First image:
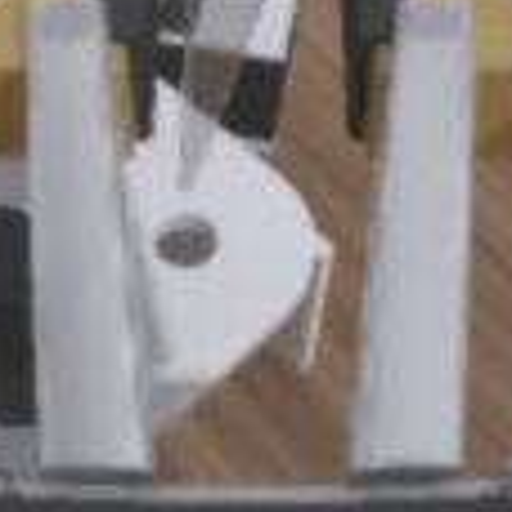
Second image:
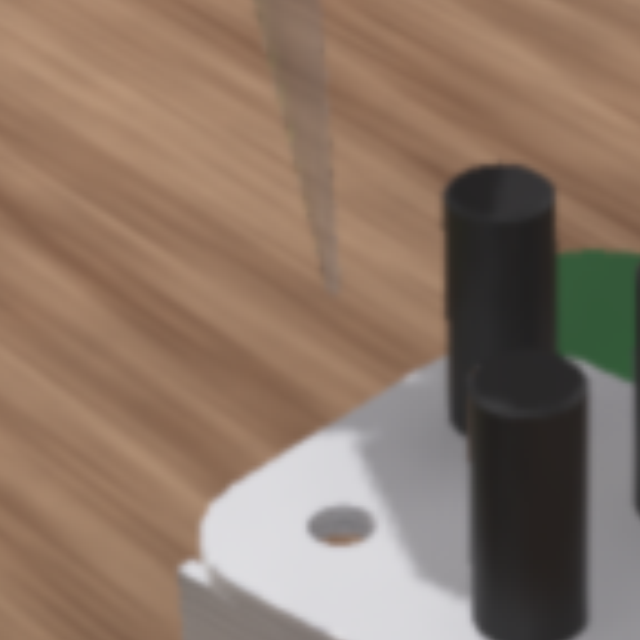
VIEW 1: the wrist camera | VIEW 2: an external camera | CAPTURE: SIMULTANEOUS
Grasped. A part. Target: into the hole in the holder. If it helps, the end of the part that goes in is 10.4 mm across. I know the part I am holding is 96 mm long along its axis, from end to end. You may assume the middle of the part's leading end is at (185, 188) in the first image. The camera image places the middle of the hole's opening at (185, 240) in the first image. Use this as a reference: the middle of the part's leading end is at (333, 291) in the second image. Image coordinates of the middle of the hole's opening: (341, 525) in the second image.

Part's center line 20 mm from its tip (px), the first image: (201, 109)
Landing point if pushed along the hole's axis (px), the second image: (341, 483)
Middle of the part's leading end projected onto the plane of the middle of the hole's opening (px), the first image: (183, 298)

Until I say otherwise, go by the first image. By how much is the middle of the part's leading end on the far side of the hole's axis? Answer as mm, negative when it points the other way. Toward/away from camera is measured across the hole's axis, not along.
-11

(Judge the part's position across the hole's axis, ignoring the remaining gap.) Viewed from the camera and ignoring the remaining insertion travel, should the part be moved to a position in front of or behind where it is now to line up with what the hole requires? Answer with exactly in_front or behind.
behind
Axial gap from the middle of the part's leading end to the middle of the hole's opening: 35 mm
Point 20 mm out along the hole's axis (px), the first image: (186, 177)

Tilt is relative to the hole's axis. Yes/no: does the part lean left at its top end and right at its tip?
no

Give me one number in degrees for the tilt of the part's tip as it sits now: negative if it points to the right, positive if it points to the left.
+6°

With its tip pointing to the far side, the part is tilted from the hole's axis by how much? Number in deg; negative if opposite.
0
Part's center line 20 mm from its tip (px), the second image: (315, 175)
